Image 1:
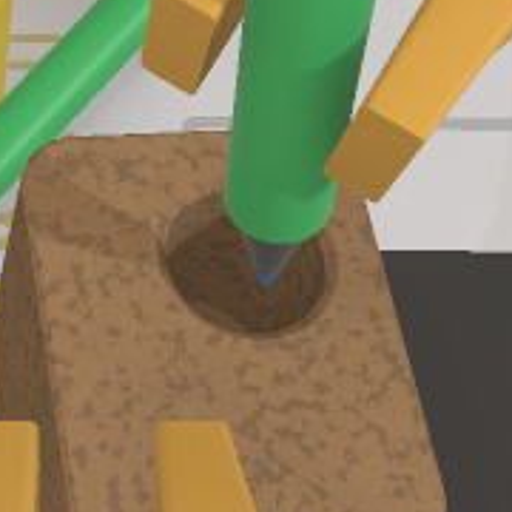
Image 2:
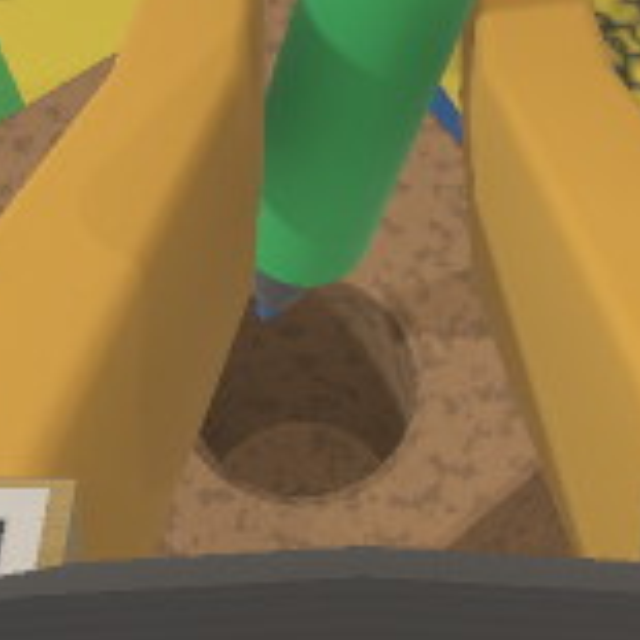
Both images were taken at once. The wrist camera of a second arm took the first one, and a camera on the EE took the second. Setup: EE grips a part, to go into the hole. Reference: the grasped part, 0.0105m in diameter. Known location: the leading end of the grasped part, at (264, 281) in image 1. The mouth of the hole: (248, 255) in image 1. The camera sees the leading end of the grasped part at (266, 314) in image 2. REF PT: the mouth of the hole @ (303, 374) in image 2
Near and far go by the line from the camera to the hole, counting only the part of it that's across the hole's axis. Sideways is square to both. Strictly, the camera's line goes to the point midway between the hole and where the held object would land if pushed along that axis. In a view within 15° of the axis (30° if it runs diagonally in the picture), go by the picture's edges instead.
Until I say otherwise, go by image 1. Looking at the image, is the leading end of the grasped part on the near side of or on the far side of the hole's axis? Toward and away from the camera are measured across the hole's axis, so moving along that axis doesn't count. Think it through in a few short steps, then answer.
Image 1: leading end at (264, 281), hole at (248, 255)
Image 2: leading end at (266, 314), hole at (303, 374)
Let g be the gap along the axis, d the offset away from image 1's camera, and s the offset to the right in image 1
s ≈ 2.8 mm
In image 1 it looks -1.7 mm out along the axis: 0.54 g + 0.84 d - 0.01 s = -1.7
In image 2 it looks 4.3 mm out along the axis: 0.42 g - 0.9 d - 0.04 s = 4.3
Solving: g = 2.6 mm, d = -3.7 mm
=> near side
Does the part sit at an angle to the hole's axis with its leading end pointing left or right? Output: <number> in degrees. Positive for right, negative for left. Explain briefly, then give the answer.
Leading end at (264, 281)
30 mm back along its center line: (294, 96)
If it were straight, that would be at (350, 122)
The difference has a component of 62.0 px left
At about 11.45 px/mm, that's 62.0 / 11.45 = 5.4 mm
Its rear end leans asin(5.4 / 30) = 10° that way, so its leading end points right
=> 10
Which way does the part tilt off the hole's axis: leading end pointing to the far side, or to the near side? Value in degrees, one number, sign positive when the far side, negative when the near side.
0
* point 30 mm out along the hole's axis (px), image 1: (328, 96)
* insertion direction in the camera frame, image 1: [-0.15, 0.49, 0.86]
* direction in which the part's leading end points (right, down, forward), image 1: [0.00, 0.57, 0.82]
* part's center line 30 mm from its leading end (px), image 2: (345, 102)
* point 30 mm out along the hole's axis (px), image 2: (307, 167)
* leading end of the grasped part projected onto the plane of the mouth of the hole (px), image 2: (266, 330)
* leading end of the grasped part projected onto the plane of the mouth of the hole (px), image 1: (258, 293)
